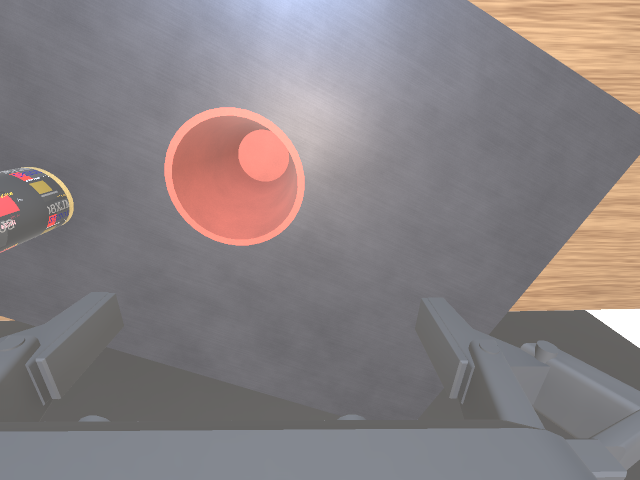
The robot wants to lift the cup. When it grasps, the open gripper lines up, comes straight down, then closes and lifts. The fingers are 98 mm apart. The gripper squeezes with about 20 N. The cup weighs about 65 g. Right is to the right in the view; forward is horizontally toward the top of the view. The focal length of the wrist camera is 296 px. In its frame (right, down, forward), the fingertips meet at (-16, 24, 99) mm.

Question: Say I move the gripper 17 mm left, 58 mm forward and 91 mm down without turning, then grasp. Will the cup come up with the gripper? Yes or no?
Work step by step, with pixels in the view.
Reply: Open fingertips: (159, 115) and (343, 124)
Their height above the table: 83 mm
Way in: clear.
The fingers overlap it by 24 mm from their tips.
They only catch its edge, so the first finger pushes it aside.
Answer: No

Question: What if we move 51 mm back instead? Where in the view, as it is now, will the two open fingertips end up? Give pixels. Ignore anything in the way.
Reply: (154, 417) and (401, 416)

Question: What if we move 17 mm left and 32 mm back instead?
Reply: (96, 383) and (363, 383)
